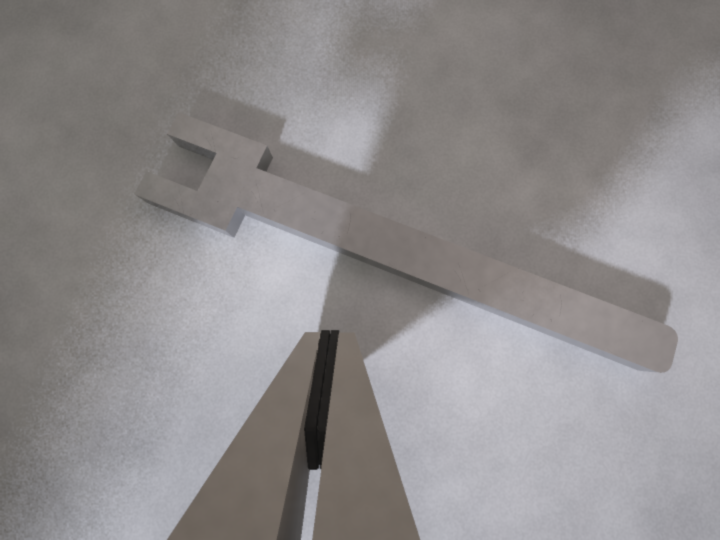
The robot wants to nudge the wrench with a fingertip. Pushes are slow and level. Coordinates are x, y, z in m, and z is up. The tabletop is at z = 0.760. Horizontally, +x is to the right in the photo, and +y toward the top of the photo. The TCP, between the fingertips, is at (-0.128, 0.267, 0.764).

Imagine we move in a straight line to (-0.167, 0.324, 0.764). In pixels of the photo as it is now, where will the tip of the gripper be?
(211, 166)

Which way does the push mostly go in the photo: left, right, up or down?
up

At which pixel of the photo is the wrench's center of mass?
(376, 241)

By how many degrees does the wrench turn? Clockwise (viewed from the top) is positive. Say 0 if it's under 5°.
13
